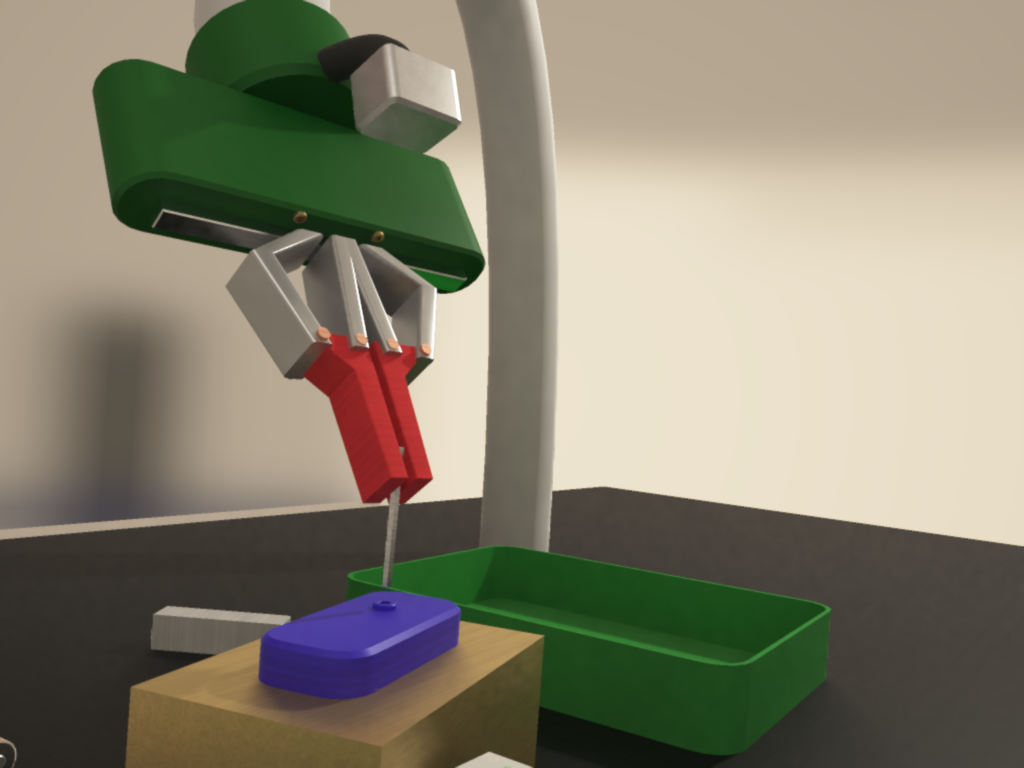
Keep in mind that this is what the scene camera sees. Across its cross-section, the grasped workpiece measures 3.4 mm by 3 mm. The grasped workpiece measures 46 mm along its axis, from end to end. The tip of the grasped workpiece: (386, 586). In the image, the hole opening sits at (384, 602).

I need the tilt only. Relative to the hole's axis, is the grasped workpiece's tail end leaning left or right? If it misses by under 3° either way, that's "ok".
ok
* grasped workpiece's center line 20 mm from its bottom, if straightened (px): (390, 526)
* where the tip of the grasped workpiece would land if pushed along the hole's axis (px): (385, 602)
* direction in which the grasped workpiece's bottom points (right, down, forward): [-0.09, 1.00, -0.03]
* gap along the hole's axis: 0.54 cm
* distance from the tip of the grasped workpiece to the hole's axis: 0.02 cm
